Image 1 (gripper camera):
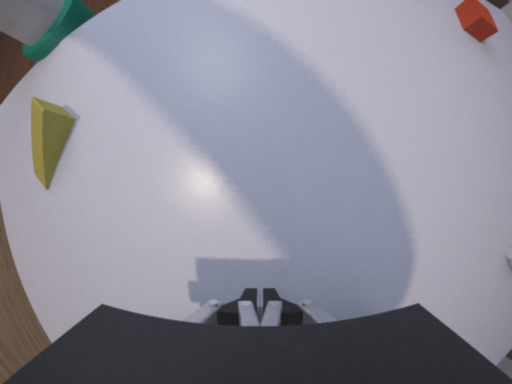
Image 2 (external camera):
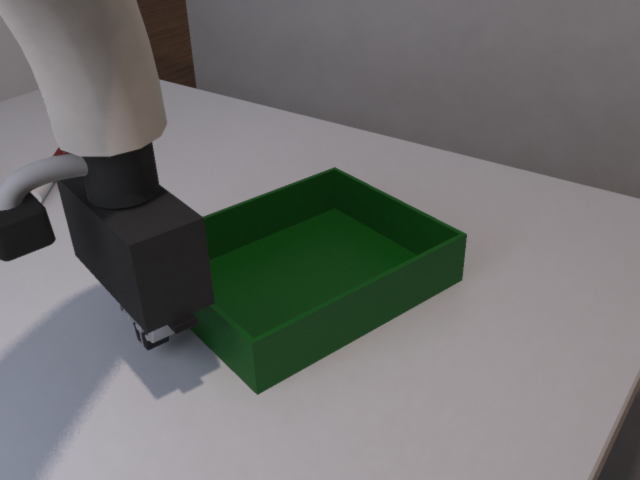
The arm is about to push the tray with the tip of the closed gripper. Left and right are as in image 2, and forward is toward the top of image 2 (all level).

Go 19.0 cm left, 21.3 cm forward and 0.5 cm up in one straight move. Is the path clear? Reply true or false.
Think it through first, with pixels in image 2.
Path of the gripper's tip: [153, 339] to [5, 199]
Height above the table: 1.5 cm to 2.0 cm
Nothing is in the way.
Answer: true
